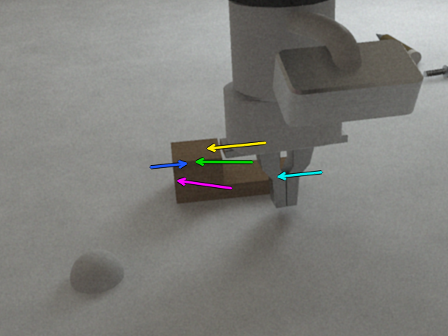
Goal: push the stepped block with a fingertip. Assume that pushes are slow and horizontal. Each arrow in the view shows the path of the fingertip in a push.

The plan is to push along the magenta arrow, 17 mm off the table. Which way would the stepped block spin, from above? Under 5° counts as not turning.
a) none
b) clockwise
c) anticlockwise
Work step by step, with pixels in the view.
The push goes from (230, 188) to (178, 180).
In the view, it goes mostly left.
The center of mass is at (218, 172).
The push's line passes below the center of mass.
Pushing left, below the center of mass, turns it clockwise.
Answer: b
